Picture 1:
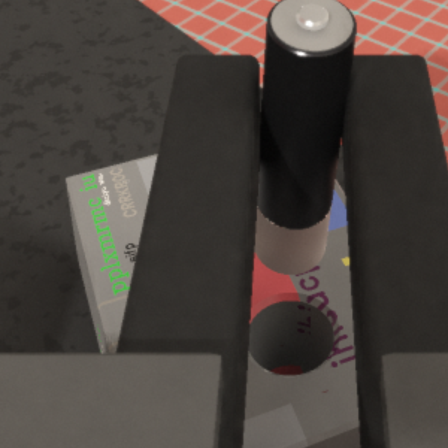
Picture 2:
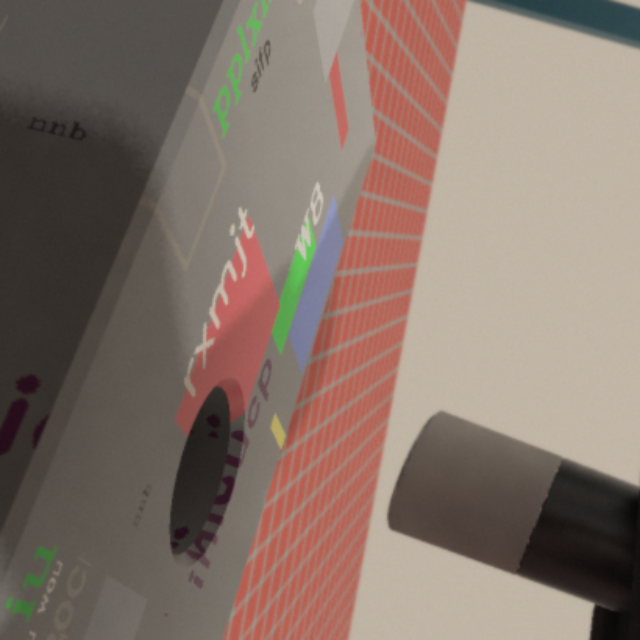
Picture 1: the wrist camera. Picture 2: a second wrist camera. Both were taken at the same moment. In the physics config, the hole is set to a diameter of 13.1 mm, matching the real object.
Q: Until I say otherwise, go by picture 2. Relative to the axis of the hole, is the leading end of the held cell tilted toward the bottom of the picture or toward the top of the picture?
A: up
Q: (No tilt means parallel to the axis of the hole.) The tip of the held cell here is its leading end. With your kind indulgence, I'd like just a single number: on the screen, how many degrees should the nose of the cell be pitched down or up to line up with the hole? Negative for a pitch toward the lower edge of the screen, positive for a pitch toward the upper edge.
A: -11°
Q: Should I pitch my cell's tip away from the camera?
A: No.
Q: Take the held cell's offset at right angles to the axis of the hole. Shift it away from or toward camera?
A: Toward
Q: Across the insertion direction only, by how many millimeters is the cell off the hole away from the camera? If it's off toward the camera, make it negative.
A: +2.2 mm
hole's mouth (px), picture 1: (290, 332)
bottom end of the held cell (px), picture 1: (289, 243)
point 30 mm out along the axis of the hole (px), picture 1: (289, 177)
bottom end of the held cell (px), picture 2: (412, 468)
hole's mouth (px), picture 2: (210, 471)
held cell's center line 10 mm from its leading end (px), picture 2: (528, 511)
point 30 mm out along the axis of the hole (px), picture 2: (598, 536)
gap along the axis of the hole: 14.2 mm
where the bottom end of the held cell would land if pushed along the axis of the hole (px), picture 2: (227, 435)
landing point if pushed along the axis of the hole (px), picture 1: (290, 311)
